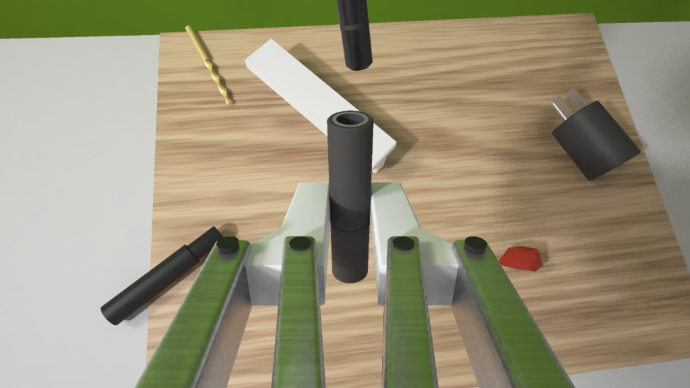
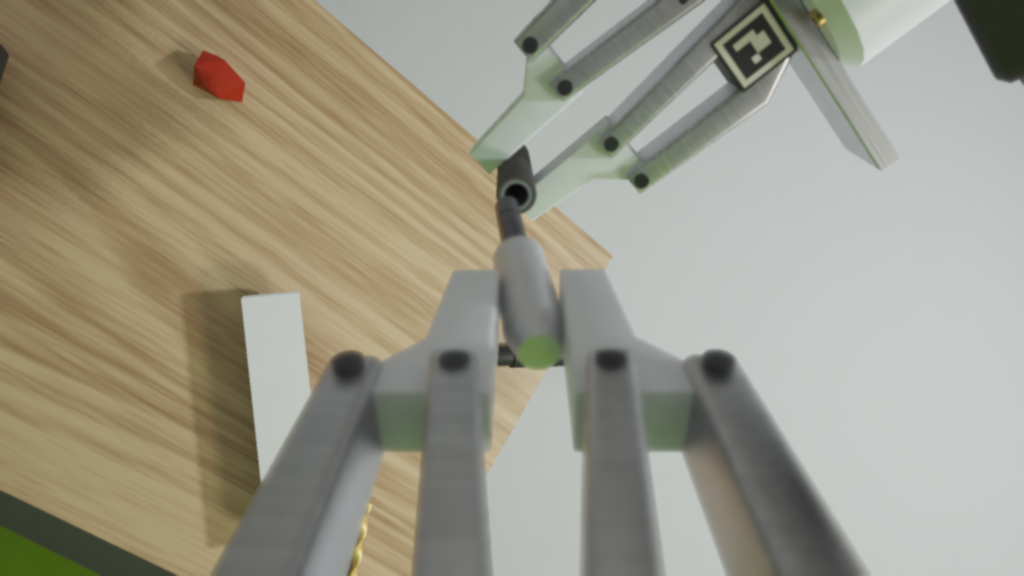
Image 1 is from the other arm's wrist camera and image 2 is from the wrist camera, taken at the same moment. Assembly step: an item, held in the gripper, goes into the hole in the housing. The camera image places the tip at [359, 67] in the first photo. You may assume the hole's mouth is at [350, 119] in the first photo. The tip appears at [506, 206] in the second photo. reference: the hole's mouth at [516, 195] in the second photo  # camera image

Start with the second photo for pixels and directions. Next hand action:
Tilt the item's rear end 5 degrees left and 6 degrees towards the camera, pivoting on its tip. Move the item 3 mm right. Then push it straight in.
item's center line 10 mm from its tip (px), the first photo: [354, 21]
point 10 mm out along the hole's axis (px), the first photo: [350, 78]
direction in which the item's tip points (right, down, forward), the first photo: [0.14, 0.82, 0.56]
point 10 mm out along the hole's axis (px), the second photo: [517, 205]
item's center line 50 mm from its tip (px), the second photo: [529, 308]
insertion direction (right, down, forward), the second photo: [-0.01, -0.42, 0.91]
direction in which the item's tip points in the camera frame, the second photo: [-0.10, -0.51, 0.86]
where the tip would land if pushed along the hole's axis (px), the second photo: [506, 194]
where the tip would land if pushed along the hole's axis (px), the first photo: [358, 116]
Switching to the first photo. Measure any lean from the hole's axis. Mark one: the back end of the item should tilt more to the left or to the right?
right
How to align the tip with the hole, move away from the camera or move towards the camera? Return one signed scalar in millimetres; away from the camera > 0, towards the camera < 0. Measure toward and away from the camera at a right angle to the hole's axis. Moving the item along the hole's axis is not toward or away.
-2
